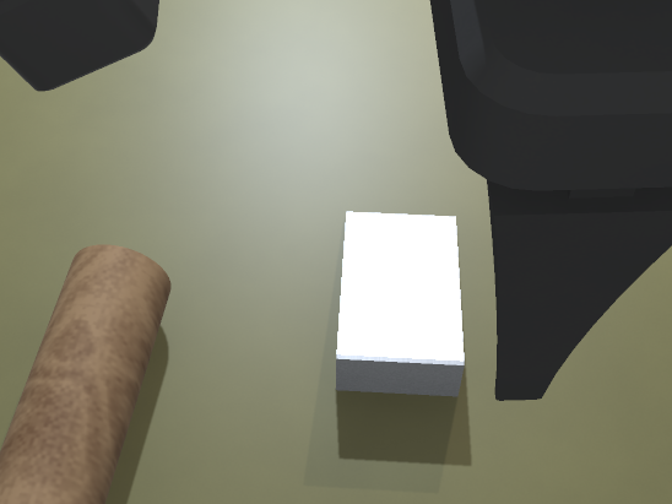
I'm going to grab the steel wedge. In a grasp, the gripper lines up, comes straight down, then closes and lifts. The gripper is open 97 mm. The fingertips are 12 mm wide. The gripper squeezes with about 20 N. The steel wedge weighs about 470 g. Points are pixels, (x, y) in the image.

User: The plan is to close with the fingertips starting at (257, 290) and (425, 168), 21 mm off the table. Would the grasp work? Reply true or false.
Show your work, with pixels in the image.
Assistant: Way in: clear.
Between the pads: nothing. They close 11 mm short of it.
Answer: false
